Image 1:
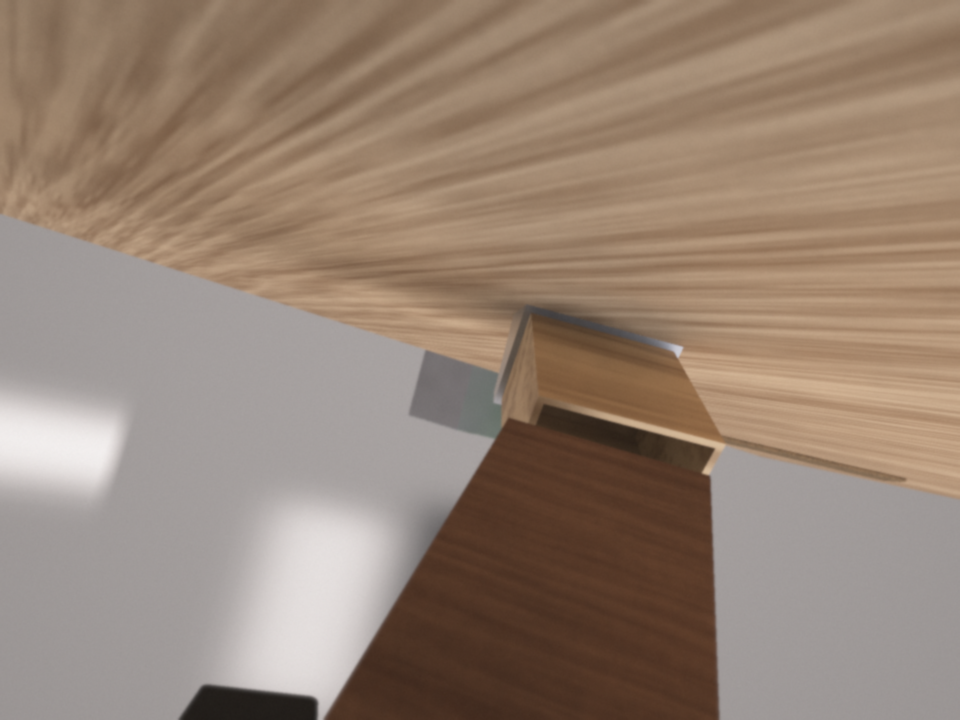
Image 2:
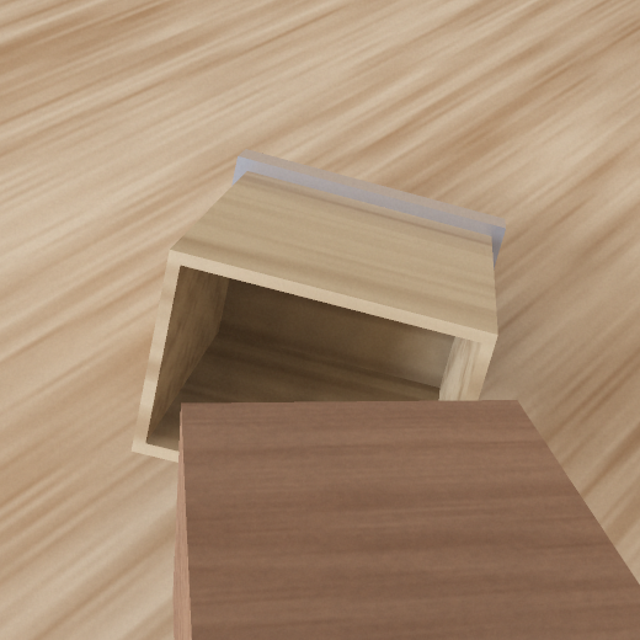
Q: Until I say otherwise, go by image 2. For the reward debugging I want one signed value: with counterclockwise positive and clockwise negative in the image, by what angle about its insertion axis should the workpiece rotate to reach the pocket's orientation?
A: -8°
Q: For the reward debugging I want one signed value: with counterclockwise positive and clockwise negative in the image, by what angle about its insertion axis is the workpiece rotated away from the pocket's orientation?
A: 8°
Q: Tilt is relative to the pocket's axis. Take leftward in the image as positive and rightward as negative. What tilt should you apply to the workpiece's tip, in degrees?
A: -17°
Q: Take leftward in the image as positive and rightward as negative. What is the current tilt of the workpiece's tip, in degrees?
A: 17°
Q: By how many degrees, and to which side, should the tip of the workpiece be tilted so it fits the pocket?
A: 17° to the right
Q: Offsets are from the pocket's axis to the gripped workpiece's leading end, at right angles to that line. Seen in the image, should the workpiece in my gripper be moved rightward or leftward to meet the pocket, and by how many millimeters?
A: Leftward, 6.2 mm
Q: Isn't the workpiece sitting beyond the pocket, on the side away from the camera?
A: Yes
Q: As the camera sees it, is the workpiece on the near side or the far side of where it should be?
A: the far side
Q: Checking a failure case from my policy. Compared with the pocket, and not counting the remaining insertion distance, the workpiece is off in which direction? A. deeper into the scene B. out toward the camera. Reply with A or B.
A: A
